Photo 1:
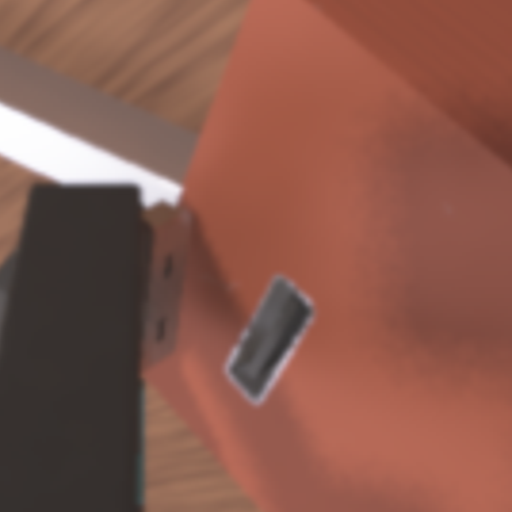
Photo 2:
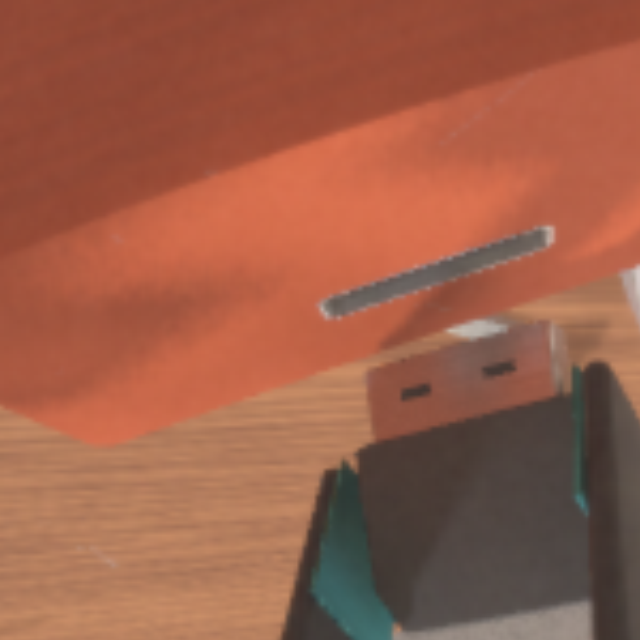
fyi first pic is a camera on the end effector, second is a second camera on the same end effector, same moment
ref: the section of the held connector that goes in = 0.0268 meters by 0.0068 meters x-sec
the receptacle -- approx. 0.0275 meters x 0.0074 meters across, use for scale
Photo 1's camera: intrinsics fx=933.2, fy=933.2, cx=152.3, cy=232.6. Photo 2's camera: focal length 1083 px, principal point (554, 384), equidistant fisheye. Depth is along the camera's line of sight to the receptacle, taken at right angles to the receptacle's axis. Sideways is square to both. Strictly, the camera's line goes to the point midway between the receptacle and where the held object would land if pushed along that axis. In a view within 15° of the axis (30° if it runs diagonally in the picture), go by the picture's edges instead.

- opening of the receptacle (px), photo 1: (267, 342)
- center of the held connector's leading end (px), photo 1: (168, 278)
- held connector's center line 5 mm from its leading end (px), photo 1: (147, 289)
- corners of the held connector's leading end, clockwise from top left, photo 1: (159, 196), (193, 212), (176, 355), (145, 337)
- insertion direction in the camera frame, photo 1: [0.73, -0.39, 0.55]
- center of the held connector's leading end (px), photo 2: (461, 350)
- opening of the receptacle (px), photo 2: (437, 272)
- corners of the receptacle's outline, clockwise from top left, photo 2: (319, 301), (549, 224), (548, 246), (331, 319)
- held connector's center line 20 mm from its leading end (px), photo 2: (485, 500)
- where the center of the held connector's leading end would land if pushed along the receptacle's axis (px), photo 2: (449, 314)
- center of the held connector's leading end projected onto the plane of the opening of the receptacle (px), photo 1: (191, 265)
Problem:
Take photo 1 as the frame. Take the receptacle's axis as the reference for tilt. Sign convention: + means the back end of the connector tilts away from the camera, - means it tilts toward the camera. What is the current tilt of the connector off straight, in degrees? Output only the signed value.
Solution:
-10
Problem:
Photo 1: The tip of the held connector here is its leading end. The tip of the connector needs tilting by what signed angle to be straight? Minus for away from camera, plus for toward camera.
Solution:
+10°
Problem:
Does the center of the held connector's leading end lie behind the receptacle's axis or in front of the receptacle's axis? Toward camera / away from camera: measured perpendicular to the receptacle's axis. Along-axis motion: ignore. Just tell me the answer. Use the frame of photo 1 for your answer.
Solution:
behind
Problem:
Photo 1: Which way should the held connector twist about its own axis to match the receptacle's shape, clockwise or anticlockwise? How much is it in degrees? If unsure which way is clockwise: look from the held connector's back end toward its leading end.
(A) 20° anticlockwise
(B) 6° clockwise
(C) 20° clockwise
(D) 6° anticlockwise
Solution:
C
